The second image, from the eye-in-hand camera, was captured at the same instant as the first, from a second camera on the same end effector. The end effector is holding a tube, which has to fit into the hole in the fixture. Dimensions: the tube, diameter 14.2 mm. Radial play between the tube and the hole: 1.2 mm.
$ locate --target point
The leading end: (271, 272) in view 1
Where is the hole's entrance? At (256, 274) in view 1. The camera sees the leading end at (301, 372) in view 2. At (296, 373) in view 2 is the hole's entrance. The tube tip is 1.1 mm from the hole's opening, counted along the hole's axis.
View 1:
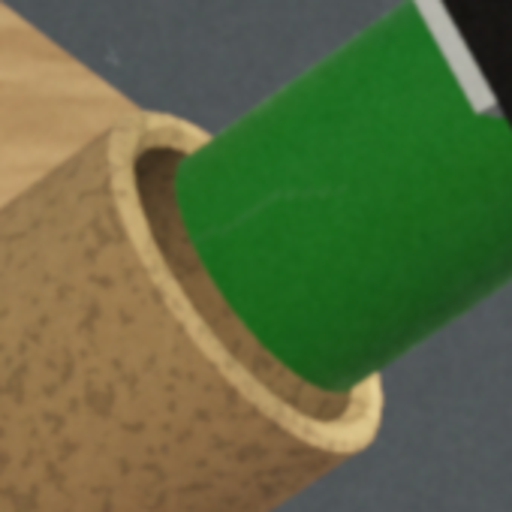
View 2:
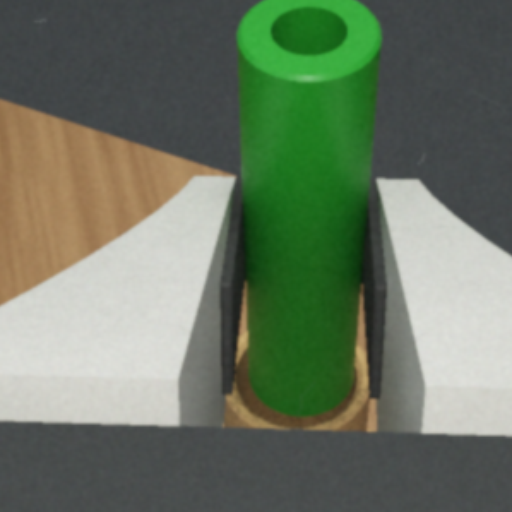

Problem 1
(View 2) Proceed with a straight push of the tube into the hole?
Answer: Yes. It's lined up and straight, so push it straight in.
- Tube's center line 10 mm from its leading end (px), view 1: (430, 161)
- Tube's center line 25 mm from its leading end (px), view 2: (304, 249)
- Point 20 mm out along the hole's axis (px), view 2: (297, 278)
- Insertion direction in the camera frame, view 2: [0.04, 0.62, 0.78]
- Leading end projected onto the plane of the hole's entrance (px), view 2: (301, 377)
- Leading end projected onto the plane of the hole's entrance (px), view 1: (254, 284)
